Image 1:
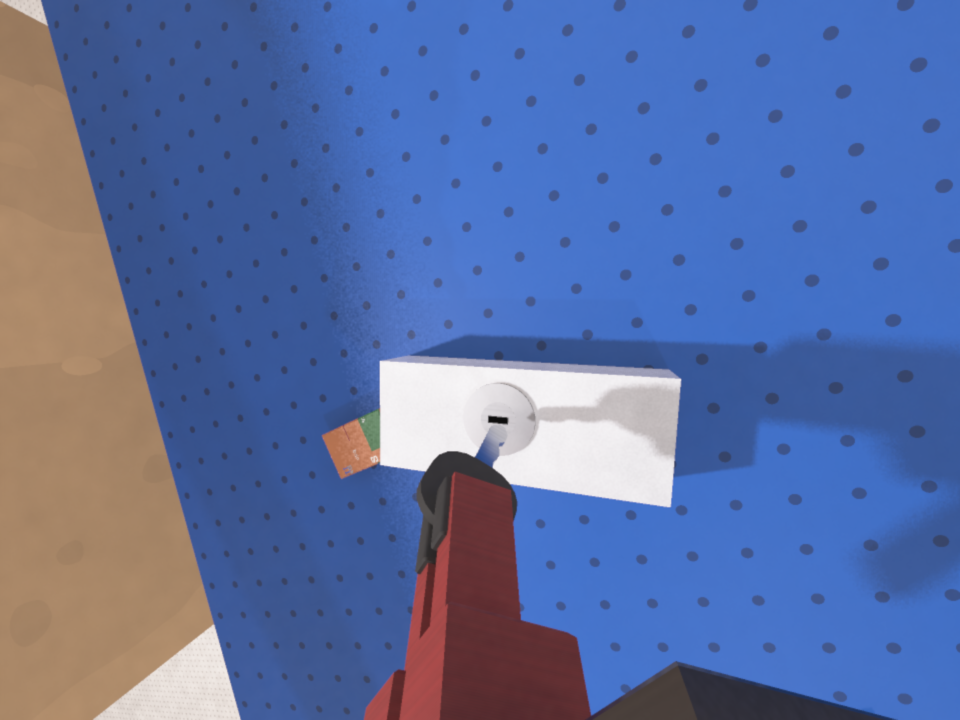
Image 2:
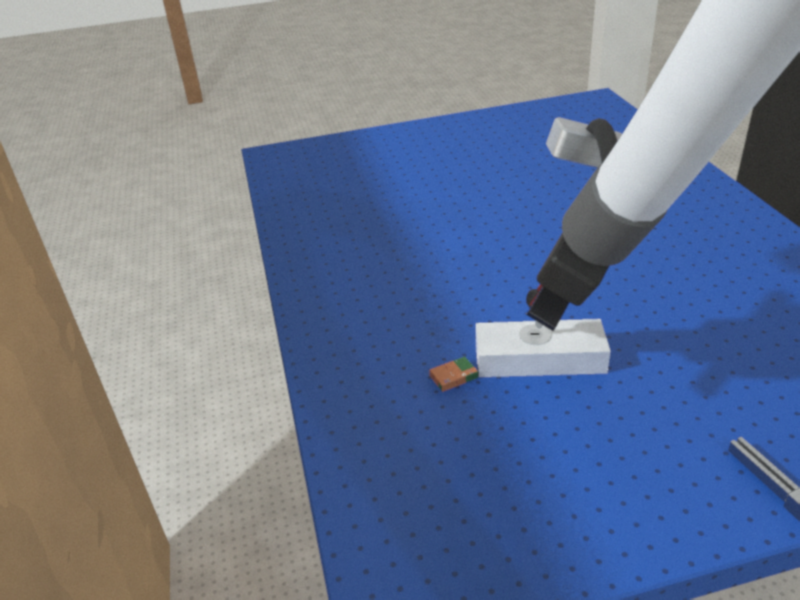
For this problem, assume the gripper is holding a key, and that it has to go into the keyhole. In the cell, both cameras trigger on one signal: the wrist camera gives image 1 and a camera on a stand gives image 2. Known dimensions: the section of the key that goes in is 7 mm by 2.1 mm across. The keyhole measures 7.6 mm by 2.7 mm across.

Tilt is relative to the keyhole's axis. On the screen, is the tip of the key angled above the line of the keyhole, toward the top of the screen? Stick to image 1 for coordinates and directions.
Yes

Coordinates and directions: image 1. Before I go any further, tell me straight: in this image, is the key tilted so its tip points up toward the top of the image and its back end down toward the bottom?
Yes

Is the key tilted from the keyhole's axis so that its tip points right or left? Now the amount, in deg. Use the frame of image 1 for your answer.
right, 1 degree

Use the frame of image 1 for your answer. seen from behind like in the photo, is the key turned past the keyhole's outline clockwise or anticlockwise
clockwise

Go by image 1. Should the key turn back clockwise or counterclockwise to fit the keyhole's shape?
counterclockwise

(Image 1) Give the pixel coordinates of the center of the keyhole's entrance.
[498, 420]

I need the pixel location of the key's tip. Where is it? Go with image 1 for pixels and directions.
[501, 428]

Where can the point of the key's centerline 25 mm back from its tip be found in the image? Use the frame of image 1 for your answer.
[479, 473]

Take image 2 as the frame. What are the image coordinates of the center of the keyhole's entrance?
[534, 334]

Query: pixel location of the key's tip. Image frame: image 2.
[539, 327]

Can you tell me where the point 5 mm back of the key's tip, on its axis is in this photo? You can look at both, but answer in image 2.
[539, 324]

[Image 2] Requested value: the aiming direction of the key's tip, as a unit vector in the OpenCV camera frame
[0.08, 0.60, 0.80]

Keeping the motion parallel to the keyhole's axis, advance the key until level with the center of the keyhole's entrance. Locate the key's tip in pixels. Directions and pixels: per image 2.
[538, 334]

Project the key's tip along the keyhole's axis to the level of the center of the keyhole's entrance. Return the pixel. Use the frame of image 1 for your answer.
[506, 422]
